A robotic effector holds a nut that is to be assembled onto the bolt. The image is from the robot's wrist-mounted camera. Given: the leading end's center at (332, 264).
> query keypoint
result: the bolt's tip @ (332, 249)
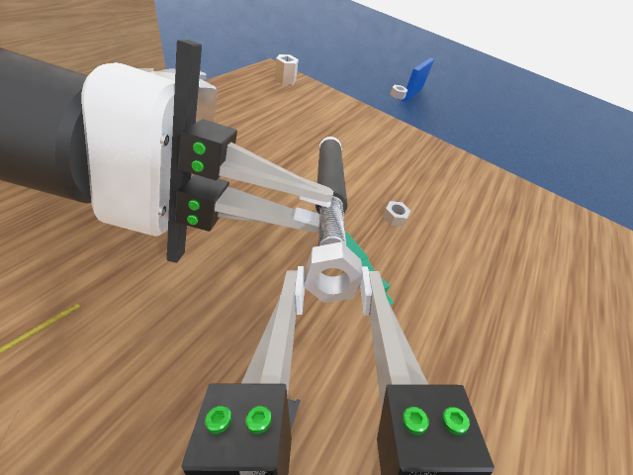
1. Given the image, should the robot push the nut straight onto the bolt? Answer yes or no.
Yes. It's lined up and straight, so push it straight on.
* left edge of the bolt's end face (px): (318, 249)
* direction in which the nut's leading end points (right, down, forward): [0.00, -0.54, 0.84]
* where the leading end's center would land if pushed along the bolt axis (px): (332, 249)
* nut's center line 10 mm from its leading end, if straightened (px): (333, 281)
